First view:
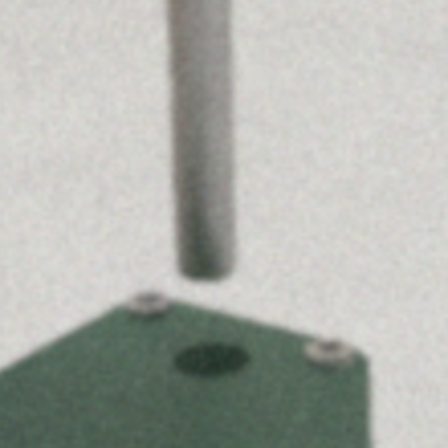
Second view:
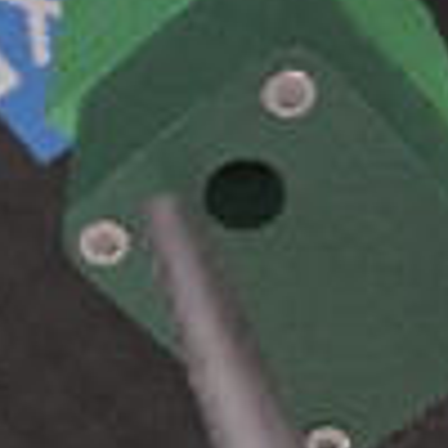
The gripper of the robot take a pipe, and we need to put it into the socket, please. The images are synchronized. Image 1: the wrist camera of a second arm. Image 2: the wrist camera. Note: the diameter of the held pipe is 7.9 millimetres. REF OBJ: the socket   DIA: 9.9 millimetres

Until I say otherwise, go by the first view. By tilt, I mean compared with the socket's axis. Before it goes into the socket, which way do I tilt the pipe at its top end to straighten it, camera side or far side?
Far side
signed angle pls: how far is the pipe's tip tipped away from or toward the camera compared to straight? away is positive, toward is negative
+9.1°
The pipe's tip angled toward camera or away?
away
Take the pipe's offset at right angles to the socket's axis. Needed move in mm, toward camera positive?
8.7 mm
